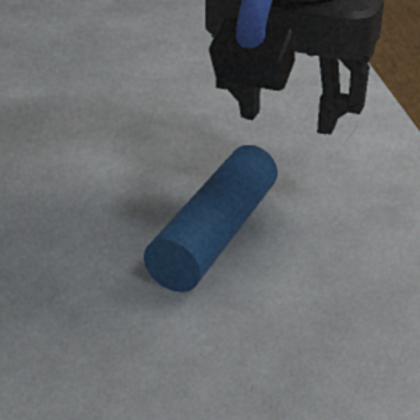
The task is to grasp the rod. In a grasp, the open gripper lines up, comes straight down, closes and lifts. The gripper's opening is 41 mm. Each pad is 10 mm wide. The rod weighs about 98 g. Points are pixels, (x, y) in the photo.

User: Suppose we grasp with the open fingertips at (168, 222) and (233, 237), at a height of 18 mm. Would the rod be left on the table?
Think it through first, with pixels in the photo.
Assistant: Way in: clear.
The fingers overlap it by 17 mm from their tips.
Width at the pads: 34 mm
Once gripped, the pads press on it about 5° from head-on.
Weight: about 98 g
Center of mass: (216, 212), 22 mm horizontally from the middle of where it's gripped
The pads can hold that.
Answer: No.
